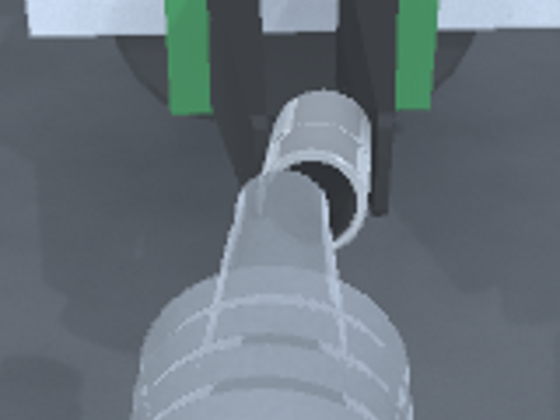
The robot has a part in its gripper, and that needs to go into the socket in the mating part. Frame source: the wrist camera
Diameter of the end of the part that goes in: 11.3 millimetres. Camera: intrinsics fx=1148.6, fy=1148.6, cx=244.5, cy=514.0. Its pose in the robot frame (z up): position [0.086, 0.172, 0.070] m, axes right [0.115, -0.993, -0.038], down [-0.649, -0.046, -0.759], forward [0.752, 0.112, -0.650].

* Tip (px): (282, 210)
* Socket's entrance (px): (311, 204)
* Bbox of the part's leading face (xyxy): [238, 169, 325, 248]
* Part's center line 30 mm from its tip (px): (274, 355)
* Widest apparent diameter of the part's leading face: 87 px
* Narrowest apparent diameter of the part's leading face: 78 px
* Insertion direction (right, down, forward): [0.12, -0.63, 0.77]
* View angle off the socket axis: 24.6°
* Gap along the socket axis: 17.8 mm
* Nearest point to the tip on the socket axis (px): (301, 264)
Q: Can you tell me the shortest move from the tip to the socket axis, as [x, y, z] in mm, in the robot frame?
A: [-0.2, -2.3, -7.3]
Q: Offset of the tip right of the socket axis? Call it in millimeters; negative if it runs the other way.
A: -3.6
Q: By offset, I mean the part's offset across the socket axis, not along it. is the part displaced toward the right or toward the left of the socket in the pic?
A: toward the left
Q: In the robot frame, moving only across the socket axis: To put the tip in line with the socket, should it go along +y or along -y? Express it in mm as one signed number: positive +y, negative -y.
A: -2.3
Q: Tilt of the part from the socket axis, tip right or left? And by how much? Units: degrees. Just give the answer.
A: Left, 4.5°
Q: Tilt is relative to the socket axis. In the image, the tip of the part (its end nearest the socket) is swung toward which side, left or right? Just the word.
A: left
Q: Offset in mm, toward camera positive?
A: 6.7 mm
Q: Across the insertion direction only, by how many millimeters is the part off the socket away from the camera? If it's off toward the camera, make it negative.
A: -6.7 mm
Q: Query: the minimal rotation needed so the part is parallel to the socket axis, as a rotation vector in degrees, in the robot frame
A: [0, 5, -4]
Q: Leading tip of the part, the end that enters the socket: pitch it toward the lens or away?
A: Away
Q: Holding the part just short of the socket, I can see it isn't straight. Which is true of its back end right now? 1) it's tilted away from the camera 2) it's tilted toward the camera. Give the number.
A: 1
